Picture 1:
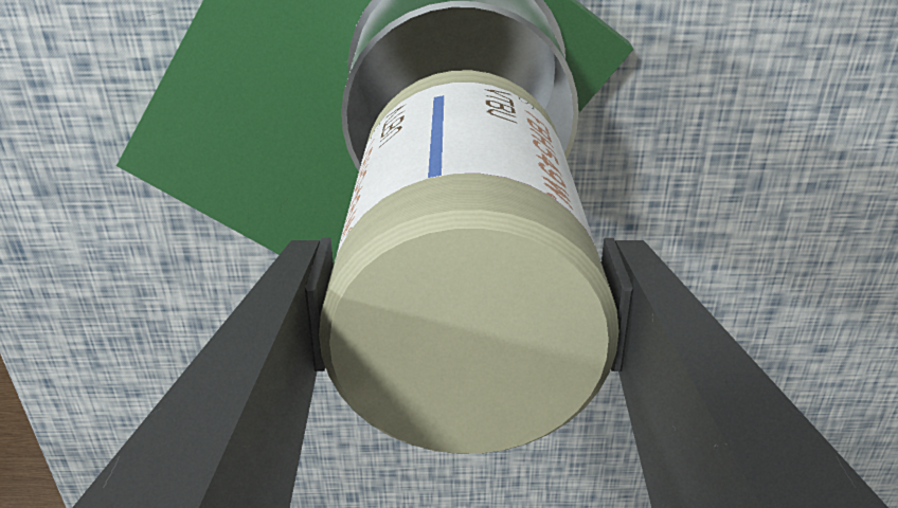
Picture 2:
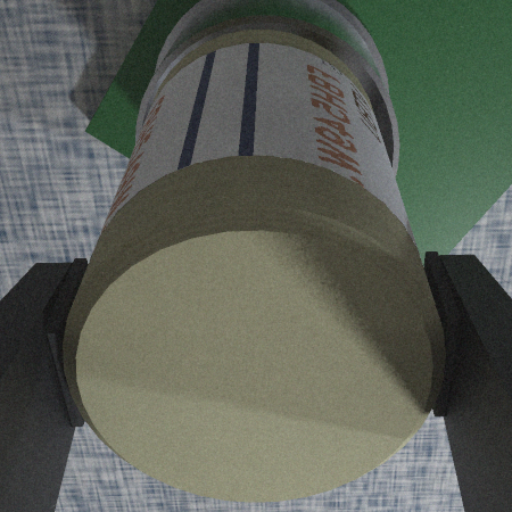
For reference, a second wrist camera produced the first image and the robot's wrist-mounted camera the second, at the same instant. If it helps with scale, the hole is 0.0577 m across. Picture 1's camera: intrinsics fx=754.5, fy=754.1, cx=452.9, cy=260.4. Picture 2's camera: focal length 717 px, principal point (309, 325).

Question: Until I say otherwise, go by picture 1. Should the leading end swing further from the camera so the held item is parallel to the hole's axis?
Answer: No

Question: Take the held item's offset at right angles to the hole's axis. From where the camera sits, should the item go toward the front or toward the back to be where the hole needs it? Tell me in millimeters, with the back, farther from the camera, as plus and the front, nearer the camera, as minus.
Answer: -6.4 mm

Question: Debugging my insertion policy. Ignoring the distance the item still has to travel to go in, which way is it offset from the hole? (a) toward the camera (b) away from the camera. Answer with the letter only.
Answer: b

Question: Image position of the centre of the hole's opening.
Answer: (460, 122)

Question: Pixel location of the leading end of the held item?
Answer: (463, 164)

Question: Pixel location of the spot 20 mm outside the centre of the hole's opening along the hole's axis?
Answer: (462, 155)

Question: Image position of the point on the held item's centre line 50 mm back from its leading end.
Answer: (466, 266)

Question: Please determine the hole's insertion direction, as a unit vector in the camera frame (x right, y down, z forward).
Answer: [-0.02, -0.54, 0.84]

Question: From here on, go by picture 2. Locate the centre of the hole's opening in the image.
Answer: (268, 156)

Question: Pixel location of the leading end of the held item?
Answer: (263, 146)

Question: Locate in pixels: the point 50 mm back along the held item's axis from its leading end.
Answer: (260, 272)

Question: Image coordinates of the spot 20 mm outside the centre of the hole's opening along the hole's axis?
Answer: (266, 190)

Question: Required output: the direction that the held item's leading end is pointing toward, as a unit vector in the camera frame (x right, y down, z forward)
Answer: [-0.04, -0.59, 0.80]

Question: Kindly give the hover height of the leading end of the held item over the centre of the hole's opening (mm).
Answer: 11.7 mm

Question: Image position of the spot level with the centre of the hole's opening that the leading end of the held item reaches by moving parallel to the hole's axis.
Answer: (265, 128)

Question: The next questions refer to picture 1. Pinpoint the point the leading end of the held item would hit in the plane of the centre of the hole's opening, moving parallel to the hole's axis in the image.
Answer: (462, 145)

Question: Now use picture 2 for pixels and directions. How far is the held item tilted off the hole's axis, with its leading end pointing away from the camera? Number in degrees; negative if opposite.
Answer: -3.0

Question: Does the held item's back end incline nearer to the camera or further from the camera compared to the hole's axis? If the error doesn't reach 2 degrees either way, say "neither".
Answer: Further
